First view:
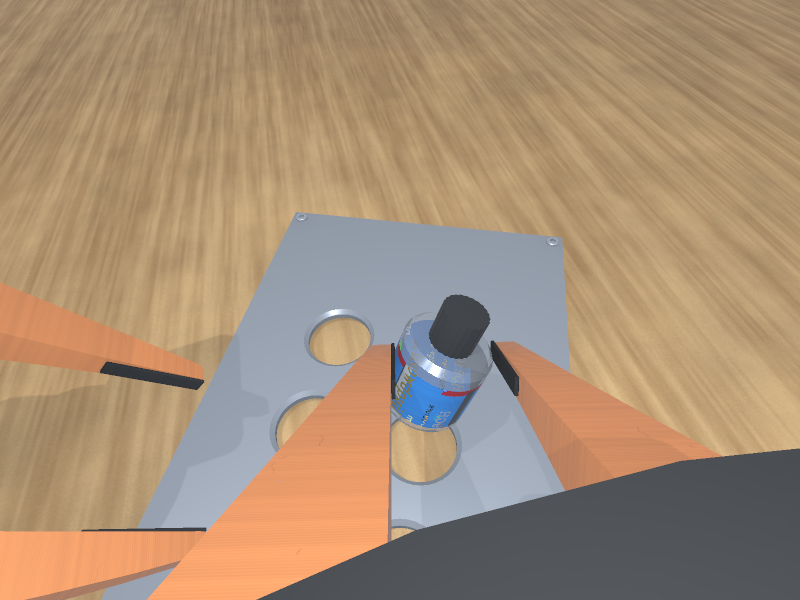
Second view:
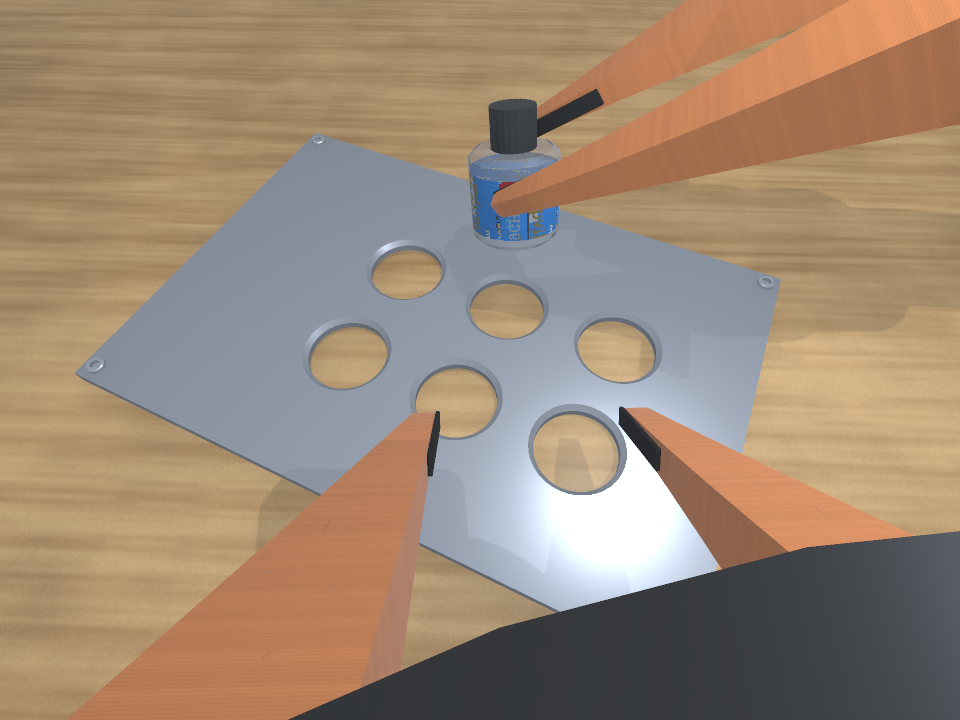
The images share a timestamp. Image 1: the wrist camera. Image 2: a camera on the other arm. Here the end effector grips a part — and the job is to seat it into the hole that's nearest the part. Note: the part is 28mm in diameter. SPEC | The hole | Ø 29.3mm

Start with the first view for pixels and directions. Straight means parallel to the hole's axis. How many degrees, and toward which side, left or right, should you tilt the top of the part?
18 degrees, left
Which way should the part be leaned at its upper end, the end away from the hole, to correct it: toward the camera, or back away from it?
Toward the camera
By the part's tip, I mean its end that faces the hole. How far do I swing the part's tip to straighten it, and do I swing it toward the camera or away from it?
10°, away from the camera
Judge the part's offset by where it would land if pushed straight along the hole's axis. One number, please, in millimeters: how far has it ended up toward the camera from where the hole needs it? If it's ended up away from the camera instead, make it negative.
+1 mm
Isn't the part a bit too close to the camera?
Yes
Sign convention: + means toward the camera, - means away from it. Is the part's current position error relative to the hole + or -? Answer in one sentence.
The error is +.
